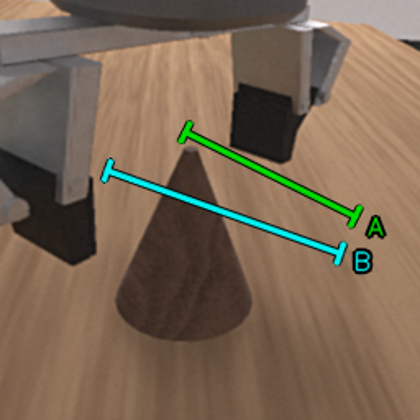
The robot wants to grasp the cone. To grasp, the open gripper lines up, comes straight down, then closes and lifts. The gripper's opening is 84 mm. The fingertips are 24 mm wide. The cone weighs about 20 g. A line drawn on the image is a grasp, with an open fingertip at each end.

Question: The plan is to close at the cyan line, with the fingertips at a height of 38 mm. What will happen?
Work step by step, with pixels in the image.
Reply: Open fingertips: (107, 170) and (340, 253)
Way in: clear.
The fingers overlap it by 16 mm from their tips.
Width at the pads: 15 mm
Once gripped, the pads press on it about 20° from head-on.
Weight: about 20 g
Center of mass: (186, 259), 0 mm horizontally from the middle of where it's gripped
The pads can hold that.
Answer: It's held firmly, and lifts cleanly.
